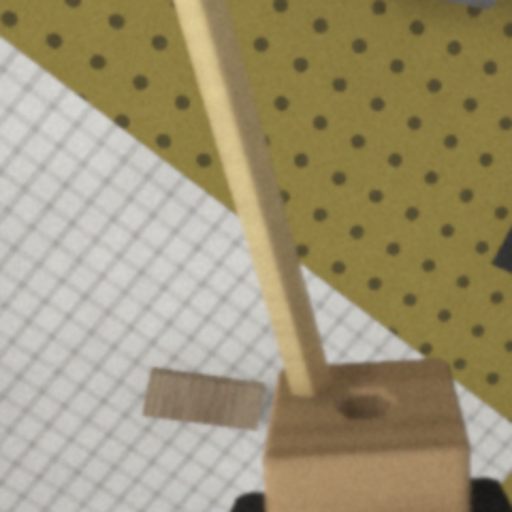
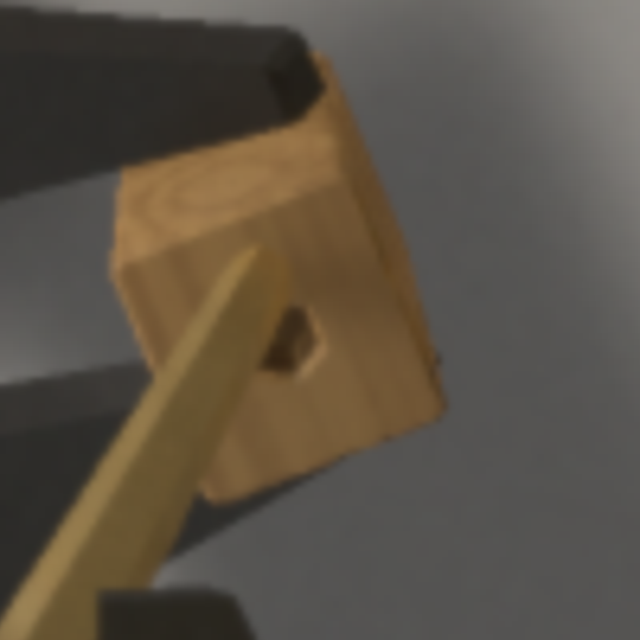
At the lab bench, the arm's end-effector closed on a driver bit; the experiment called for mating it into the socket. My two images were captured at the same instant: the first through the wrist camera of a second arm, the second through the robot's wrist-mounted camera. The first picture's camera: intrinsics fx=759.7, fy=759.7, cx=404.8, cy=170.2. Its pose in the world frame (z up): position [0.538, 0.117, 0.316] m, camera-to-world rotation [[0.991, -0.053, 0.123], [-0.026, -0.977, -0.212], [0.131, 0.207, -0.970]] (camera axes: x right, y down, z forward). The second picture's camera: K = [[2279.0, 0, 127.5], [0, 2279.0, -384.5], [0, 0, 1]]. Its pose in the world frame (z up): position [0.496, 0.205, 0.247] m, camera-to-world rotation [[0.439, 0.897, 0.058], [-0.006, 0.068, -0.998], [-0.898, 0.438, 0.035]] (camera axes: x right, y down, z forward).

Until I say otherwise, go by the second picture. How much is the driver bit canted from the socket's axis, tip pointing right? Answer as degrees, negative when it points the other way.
8
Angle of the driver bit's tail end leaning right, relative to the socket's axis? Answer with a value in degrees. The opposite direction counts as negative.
-8
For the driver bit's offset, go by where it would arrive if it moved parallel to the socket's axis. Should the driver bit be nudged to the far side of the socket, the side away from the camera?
Yes
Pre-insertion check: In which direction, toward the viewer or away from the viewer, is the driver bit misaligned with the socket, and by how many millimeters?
Toward the viewer, 4.1 mm
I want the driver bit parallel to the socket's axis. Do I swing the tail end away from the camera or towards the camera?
away
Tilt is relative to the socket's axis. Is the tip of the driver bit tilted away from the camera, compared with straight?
Yes
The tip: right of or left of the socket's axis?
left
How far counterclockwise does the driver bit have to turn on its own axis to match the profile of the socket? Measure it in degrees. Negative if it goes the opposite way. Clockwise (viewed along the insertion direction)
22
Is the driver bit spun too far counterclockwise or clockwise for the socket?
Clockwise
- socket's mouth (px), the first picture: [365, 402]
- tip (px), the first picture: [312, 384]
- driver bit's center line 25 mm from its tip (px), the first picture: [223, 78]
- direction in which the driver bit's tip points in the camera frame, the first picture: [0.20, 0.92, 0.33]
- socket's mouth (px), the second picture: [279, 341]
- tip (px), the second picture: [261, 277]
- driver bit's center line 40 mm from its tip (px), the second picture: [118, 534]
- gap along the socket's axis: 1.5 mm
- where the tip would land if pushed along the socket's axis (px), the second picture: [261, 267]
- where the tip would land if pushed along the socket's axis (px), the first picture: [312, 401]
